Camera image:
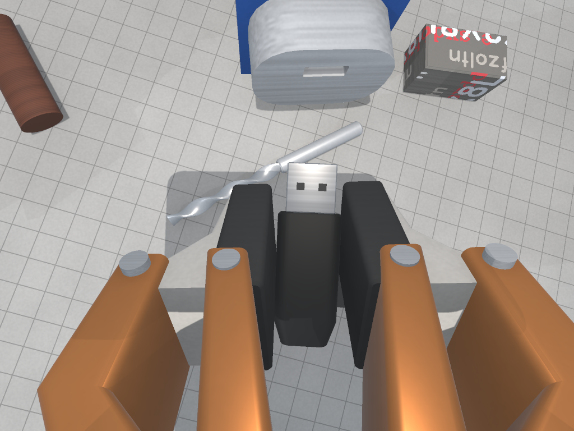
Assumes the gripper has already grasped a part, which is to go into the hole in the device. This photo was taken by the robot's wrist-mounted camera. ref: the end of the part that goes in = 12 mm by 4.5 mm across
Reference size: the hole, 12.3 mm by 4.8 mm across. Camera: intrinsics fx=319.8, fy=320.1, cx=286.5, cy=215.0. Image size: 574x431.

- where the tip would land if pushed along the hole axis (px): (301, 60)
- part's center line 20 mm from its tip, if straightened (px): (320, 245)
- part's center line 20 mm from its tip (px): (308, 244)
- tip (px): (312, 164)
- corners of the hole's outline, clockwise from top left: (304, 67), (349, 66), (344, 75), (302, 77)
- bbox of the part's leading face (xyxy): [287, 161, 337, 165]
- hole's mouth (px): (325, 71)
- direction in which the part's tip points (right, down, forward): [0.05, -1.00, -0.05]

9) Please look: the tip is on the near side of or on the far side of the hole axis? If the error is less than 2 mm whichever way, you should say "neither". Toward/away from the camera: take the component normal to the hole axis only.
near side

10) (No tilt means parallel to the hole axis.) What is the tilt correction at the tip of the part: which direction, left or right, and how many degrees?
Left, 9.0°

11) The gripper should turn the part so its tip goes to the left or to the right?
So the tip goes to the left.
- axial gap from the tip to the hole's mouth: 27.1 mm

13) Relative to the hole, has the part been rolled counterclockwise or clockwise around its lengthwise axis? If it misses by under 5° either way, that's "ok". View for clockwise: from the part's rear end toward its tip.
counterclockwise

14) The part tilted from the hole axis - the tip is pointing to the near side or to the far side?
near side

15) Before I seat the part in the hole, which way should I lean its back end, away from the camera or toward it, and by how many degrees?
Toward the camera, by 8.5 degrees.
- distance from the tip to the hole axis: 9.1 mm
